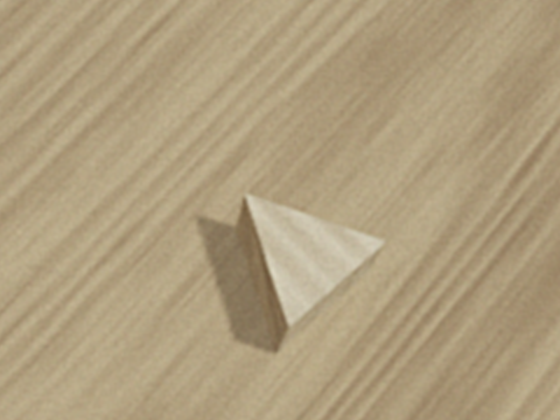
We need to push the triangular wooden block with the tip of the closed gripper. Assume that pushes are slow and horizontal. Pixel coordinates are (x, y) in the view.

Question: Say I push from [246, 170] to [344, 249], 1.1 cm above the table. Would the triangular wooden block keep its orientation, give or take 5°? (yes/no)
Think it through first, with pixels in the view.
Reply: In the view, it goes mostly right.
The center of mass is at [299, 268].
The push's line passes above the center of mass.
Pushing right, above the center of mass, turns it clockwise.
Answer: no
